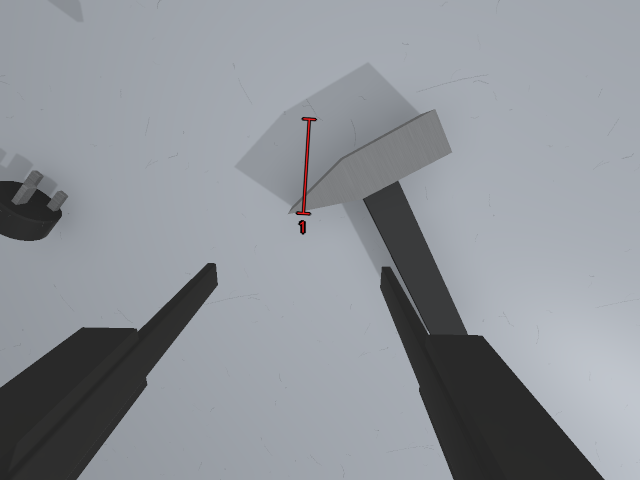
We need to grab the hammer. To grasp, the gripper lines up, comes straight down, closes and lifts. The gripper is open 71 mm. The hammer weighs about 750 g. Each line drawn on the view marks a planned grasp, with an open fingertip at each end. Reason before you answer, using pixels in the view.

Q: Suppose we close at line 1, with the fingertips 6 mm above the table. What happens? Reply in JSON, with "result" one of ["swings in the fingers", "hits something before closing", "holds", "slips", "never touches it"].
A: Open fingertips: (303, 213) and (309, 119)
Way in: clear.
The fingers overlap it by 25 mm from their tips.
Width at the pads: 14 mm
Once gripped, the pads press on it about 15° from head-on.
Weight: about 750 g
Center of mass: (377, 173), 59 mm horizontally from the middle of where it's gripped
That's more twist than the pads can resist.
Answer: {"result": "swings in the fingers"}
